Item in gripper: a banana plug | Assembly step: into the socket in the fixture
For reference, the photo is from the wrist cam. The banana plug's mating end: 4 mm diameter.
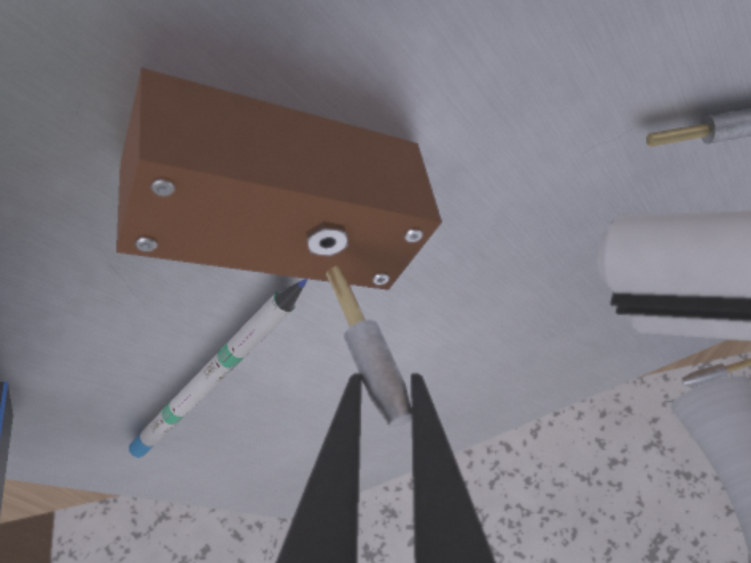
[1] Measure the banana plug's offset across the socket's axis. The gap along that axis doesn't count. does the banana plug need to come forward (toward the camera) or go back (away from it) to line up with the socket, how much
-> forward, 1.4 mm

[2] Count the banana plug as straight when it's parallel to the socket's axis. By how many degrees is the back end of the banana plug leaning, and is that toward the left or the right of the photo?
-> 11°, toward the right.

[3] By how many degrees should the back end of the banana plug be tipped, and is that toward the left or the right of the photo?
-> 11°, toward the left.
